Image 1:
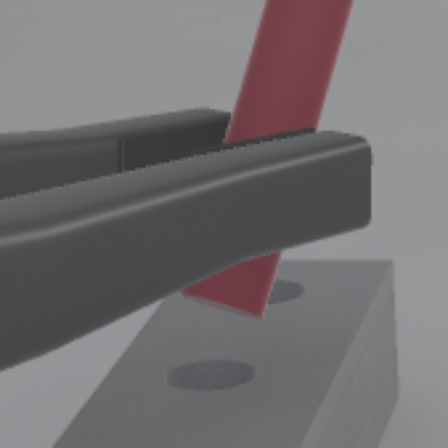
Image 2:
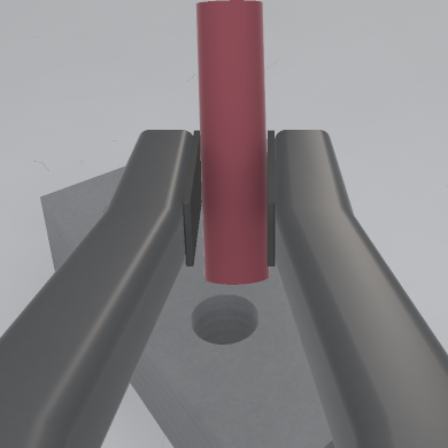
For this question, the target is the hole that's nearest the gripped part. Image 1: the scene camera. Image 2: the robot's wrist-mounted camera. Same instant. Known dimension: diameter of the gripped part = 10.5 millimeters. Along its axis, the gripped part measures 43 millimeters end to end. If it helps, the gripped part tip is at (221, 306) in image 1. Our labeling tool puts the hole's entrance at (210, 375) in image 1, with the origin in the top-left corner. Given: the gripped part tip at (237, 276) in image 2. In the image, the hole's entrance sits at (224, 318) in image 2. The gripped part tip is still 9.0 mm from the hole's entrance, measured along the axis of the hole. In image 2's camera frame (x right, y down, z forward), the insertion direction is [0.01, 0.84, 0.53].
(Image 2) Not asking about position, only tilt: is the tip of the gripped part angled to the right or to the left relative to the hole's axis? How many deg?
left, 1°
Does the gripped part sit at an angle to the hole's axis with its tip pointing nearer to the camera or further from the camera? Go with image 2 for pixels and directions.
nearer
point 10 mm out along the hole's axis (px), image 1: (205, 296)
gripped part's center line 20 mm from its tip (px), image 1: (267, 147)
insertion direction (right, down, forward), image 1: [0.06, 0.97, 0.25]
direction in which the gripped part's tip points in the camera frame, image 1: [-0.28, 0.95, -0.11]
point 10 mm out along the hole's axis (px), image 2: (222, 273)
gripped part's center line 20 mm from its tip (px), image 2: (233, 152)
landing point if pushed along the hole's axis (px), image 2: (238, 316)
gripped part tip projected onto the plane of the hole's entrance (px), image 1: (225, 377)
